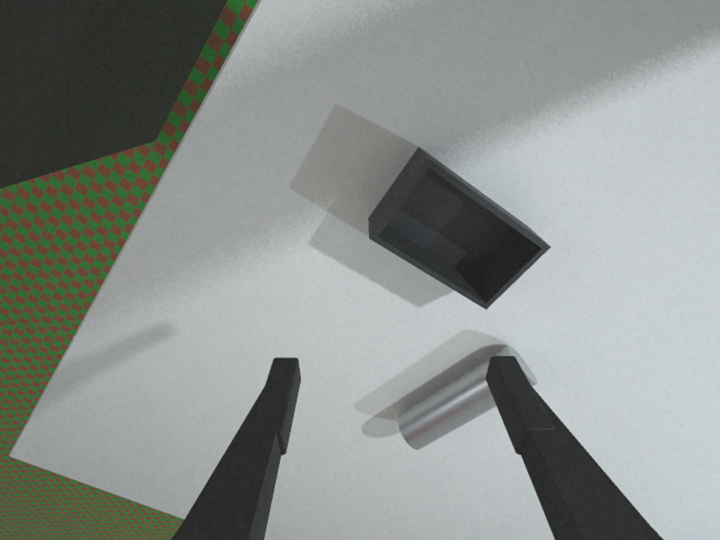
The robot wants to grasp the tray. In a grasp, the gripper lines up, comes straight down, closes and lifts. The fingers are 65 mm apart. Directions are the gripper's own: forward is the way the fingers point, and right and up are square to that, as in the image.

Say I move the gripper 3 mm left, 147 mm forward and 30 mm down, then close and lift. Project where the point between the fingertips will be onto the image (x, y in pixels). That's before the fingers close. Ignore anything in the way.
(372, 254)

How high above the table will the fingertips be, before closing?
4 mm

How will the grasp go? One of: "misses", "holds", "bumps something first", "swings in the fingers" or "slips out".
bumps something first

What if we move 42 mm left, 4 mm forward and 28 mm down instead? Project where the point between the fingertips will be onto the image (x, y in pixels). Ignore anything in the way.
(286, 413)

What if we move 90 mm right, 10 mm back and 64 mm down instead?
(609, 499)

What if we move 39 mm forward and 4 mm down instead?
(386, 310)
